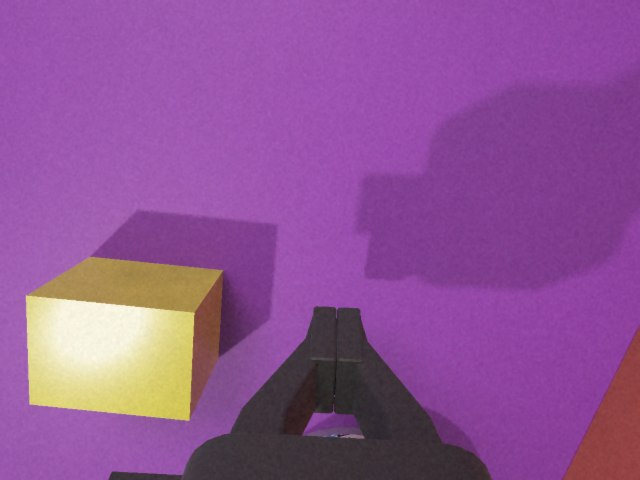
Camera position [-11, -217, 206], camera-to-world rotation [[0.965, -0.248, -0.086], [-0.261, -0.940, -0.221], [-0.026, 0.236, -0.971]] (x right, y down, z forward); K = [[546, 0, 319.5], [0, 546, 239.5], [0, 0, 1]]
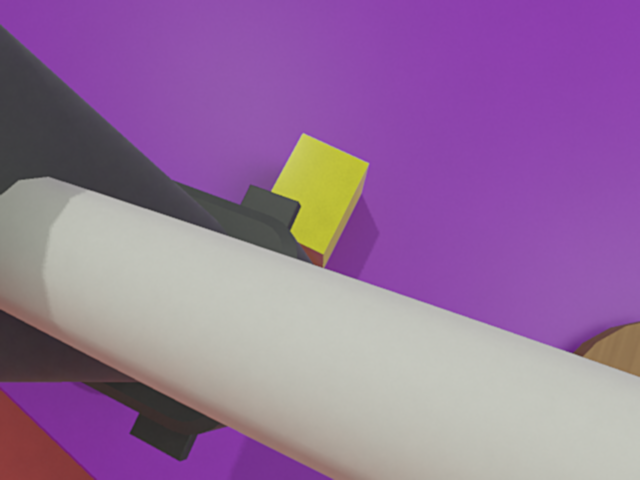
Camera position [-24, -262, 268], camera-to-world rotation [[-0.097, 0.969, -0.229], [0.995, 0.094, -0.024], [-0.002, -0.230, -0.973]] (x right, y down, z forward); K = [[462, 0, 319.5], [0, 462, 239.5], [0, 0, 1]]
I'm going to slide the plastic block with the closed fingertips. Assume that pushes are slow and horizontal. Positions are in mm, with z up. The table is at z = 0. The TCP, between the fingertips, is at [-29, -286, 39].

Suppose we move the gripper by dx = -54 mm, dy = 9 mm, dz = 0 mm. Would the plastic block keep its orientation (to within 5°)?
Yes.

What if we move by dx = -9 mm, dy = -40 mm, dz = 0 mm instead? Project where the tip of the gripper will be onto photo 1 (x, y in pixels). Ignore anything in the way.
[340, 441]

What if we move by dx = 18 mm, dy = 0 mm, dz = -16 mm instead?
[385, 301]
